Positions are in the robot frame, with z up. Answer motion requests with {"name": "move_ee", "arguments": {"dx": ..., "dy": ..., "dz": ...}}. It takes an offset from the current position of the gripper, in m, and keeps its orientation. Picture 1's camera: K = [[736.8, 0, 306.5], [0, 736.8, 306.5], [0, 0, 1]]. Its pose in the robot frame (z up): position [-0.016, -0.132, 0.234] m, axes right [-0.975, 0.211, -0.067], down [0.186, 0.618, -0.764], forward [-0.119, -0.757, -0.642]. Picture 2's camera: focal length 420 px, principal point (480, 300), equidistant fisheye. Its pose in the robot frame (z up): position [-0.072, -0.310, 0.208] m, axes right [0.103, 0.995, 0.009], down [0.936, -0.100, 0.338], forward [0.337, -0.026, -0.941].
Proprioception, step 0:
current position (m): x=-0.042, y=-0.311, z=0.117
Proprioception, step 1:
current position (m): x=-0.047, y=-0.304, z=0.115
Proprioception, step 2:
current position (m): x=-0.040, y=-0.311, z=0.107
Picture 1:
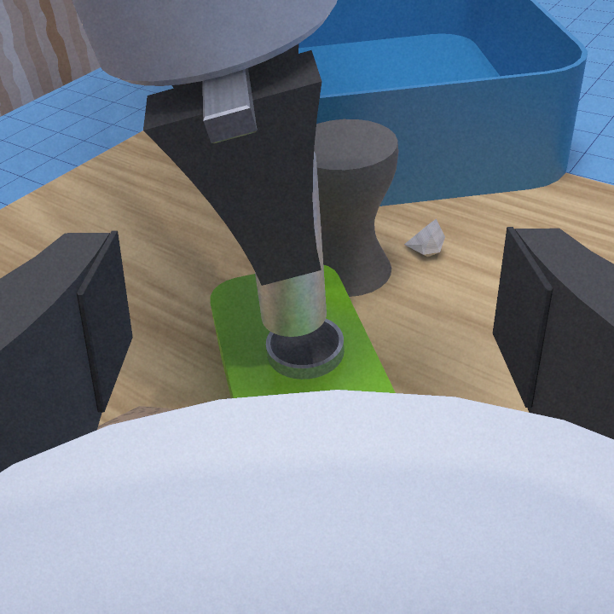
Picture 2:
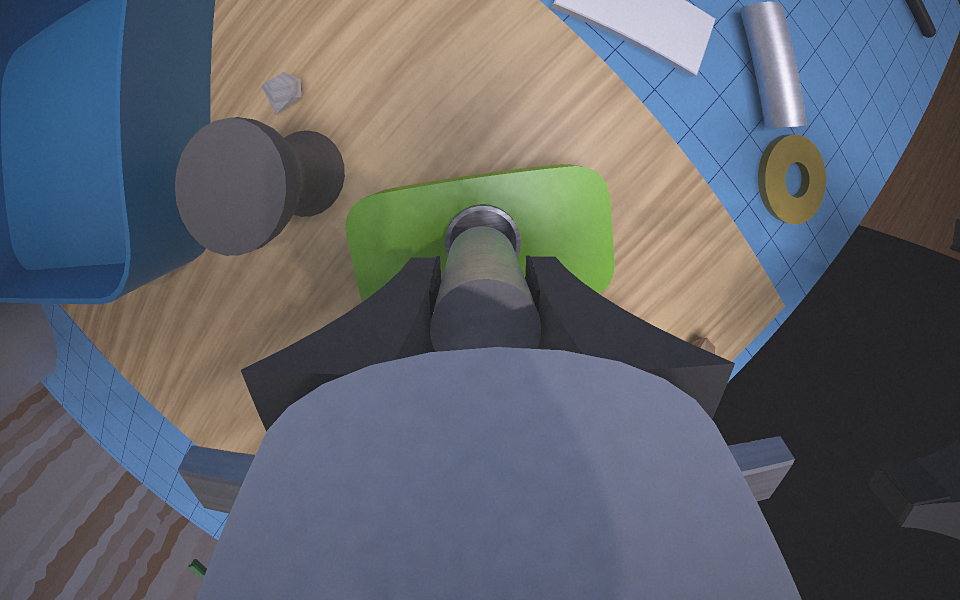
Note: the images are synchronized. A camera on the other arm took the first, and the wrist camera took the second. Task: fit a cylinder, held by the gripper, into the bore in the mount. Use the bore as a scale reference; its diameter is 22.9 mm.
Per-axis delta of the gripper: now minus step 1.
x=0.007, y=-0.007, z=-0.008

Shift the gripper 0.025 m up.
{"name": "move_ee", "arguments": {"dx": 0.000, "dy": 0.000, "dz": 0.025}}

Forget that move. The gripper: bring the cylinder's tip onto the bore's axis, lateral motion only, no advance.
{"name": "move_ee", "arguments": {"dx": -0.003, "dy": 0.001, "dz": 0.000}}
